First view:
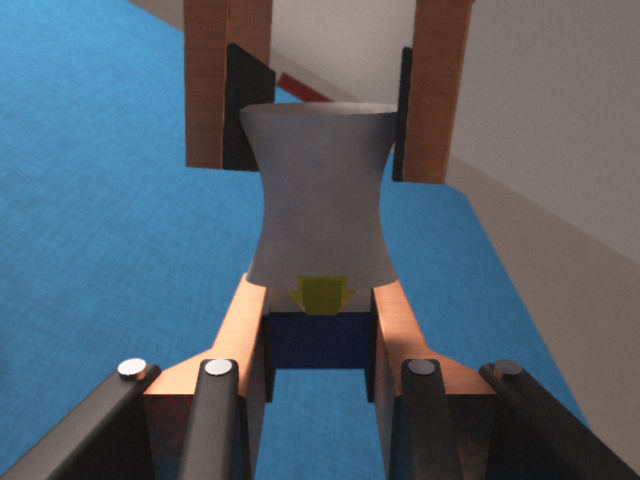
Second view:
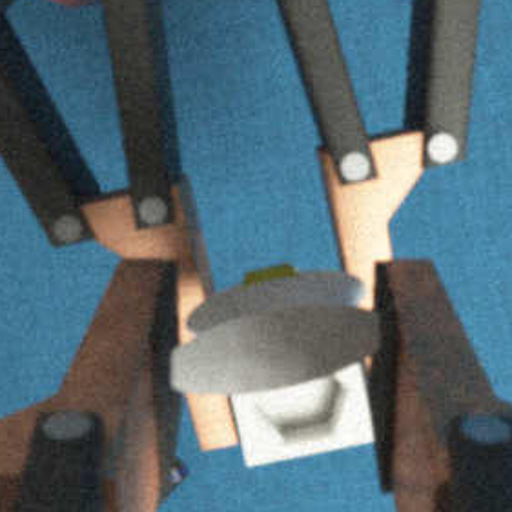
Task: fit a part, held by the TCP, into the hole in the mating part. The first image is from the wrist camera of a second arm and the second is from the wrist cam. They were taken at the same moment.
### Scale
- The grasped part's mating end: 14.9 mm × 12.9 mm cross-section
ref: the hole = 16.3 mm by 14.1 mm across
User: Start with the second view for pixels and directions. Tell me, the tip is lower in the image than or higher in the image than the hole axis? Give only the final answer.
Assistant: Higher

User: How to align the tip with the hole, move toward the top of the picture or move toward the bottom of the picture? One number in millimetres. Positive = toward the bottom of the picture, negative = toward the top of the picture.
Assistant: 16.8

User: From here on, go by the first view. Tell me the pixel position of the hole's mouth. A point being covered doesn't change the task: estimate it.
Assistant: [319, 264]

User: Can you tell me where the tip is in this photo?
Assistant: [321, 302]

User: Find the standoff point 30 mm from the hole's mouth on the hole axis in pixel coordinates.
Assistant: [319, 137]

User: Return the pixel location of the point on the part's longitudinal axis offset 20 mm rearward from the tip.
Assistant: [321, 212]

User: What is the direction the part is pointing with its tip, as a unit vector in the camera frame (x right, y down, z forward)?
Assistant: [0.00, 0.91, 0.42]

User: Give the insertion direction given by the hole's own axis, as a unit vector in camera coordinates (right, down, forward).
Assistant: [0.00, 0.91, 0.42]

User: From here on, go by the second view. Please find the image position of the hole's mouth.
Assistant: [298, 397]

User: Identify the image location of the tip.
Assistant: [275, 300]

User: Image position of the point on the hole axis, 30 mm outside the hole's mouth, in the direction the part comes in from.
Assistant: [303, 453]

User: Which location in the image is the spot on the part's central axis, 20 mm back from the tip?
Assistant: [275, 322]

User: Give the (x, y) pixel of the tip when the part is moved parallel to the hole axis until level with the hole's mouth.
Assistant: [275, 300]

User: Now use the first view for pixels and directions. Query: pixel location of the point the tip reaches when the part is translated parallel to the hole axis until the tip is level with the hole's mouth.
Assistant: [321, 303]
